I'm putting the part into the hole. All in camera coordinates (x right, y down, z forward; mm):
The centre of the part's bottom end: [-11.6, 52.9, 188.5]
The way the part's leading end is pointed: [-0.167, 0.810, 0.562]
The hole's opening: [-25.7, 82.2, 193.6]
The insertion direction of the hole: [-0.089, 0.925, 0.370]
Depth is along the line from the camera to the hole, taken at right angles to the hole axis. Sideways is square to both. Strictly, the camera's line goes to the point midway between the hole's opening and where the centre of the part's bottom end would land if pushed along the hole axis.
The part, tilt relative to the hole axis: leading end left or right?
left

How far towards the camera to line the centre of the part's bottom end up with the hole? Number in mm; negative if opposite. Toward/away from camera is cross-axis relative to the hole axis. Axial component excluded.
5.7

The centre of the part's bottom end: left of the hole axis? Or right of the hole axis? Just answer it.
right

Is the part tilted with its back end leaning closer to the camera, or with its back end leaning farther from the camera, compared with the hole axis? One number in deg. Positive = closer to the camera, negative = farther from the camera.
13
